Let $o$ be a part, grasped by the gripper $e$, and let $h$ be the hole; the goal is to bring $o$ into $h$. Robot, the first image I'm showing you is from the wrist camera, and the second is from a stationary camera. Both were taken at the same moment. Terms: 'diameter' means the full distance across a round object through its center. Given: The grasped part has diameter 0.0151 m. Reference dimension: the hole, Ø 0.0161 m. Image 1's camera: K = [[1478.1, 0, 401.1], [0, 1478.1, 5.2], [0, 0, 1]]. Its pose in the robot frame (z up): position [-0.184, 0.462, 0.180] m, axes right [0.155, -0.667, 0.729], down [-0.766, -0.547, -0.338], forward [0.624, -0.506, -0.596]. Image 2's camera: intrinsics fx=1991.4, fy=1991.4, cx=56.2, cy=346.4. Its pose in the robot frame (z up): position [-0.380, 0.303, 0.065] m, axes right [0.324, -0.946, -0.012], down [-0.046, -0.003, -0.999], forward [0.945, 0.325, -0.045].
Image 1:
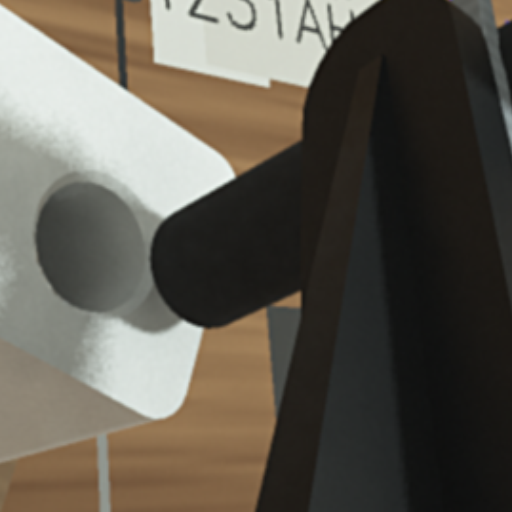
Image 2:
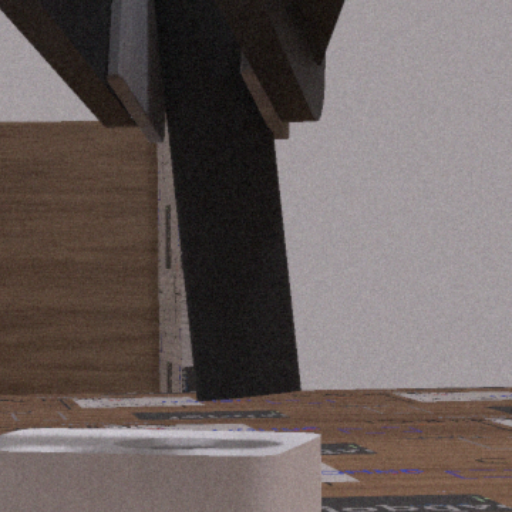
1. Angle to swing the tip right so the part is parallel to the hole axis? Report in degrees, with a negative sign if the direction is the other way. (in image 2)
-6
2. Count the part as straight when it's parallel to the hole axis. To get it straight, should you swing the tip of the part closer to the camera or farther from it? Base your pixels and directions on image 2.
farther
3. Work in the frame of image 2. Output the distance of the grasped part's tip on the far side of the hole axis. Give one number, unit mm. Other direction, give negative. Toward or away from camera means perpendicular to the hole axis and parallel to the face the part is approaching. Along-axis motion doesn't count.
-2
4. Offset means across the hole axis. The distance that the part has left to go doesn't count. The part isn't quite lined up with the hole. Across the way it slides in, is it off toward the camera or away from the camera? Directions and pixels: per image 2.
toward
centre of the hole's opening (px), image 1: (97, 243)
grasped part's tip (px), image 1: (202, 267)
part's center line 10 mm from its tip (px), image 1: (251, 242)
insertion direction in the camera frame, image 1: [-0.73, 0.34, 0.60]
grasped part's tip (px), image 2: (249, 395)
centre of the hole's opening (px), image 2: (176, 443)
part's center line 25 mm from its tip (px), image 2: (230, 223)
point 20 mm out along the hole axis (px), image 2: (175, 306)
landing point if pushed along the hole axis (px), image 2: (249, 444)
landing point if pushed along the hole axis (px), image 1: (166, 280)
